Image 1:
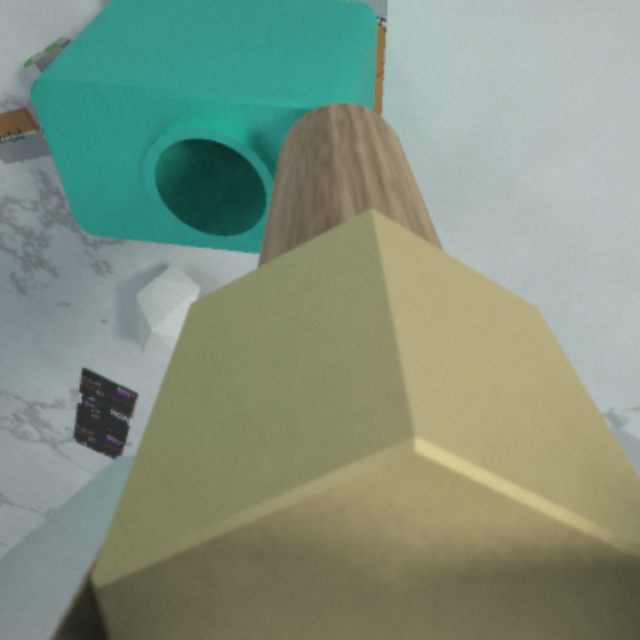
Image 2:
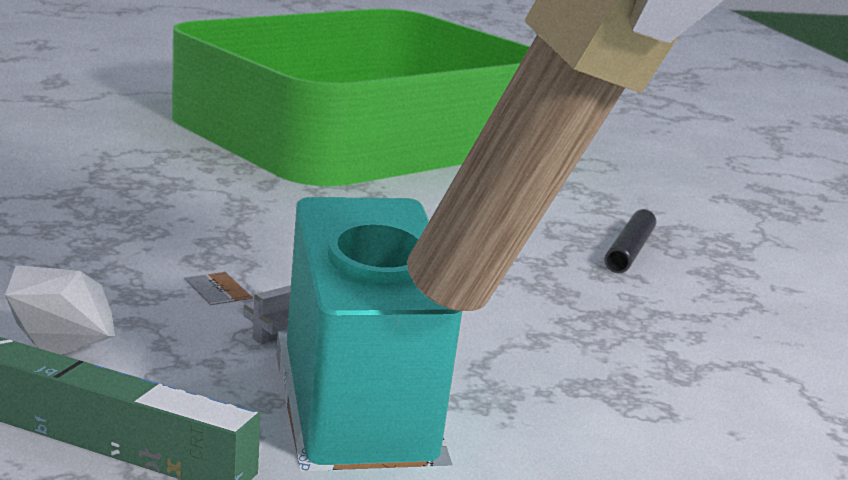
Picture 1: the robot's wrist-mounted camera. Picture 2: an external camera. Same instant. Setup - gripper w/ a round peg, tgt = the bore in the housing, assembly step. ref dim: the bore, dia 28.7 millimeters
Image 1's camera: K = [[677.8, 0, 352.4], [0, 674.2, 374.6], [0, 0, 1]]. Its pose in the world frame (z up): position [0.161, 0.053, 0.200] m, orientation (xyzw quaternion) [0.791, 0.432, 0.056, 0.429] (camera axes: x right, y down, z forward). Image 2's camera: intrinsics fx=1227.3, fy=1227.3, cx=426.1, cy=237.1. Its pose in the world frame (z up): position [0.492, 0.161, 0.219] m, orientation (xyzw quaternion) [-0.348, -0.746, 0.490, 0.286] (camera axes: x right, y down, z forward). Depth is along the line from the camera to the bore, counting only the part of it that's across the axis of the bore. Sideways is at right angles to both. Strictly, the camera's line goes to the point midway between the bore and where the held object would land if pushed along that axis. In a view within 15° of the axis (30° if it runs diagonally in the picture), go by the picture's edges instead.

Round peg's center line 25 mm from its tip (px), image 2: x=482, y=223
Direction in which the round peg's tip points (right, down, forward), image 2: [-0.43, 0.73, 0.53]
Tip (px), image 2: x=445, y=283

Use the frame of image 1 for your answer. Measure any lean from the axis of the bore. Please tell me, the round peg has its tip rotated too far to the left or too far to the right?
Too far to the left.

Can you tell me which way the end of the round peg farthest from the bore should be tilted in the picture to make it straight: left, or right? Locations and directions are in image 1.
Left
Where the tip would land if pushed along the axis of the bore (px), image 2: x=443, y=300

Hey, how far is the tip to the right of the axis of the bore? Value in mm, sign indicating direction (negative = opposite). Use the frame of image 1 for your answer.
26
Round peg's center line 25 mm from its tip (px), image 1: x=345, y=202
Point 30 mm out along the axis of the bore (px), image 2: x=389, y=164
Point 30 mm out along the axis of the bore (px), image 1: x=173, y=267
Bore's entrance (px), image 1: x=210, y=190
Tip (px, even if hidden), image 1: x=341, y=167

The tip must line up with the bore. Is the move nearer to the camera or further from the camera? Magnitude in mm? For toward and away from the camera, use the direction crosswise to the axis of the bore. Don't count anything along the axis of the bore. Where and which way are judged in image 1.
26 mm further

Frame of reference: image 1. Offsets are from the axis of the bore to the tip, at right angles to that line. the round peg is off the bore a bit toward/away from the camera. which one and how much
toward, 26 mm

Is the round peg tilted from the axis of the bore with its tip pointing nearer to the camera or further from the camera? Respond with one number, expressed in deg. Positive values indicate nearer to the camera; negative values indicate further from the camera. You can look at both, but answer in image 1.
-20
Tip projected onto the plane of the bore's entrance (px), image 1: x=345, y=151
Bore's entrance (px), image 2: x=380, y=245
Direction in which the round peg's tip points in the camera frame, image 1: [-0.04, -0.54, 0.84]

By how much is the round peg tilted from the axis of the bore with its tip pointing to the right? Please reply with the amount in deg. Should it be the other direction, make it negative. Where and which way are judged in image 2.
-19

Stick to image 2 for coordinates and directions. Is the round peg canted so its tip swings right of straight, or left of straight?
Left
